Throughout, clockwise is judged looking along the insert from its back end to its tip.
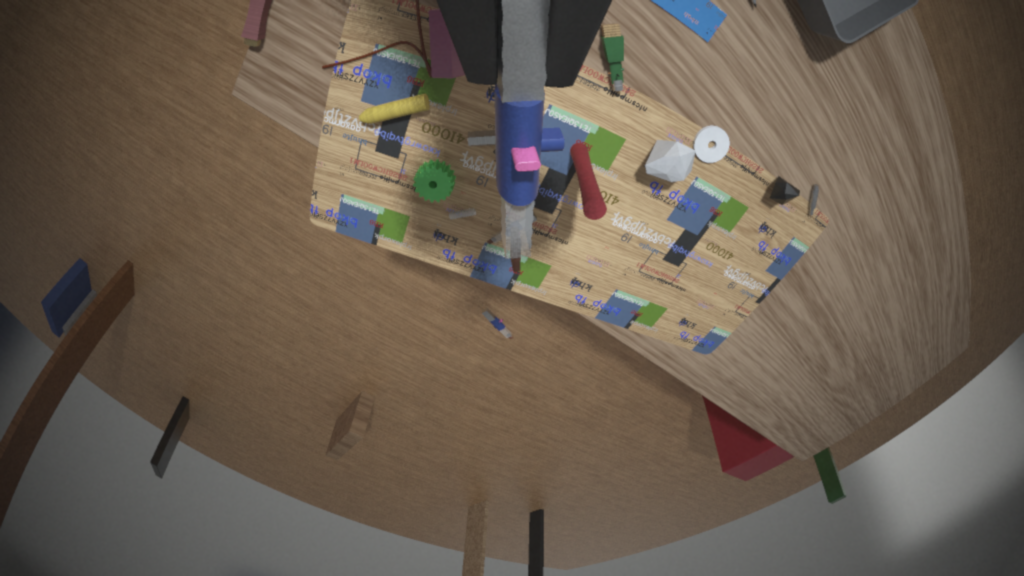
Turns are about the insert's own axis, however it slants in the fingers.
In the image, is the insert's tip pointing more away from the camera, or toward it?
Away
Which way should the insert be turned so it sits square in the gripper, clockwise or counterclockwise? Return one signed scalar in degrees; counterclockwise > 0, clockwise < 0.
-10.7
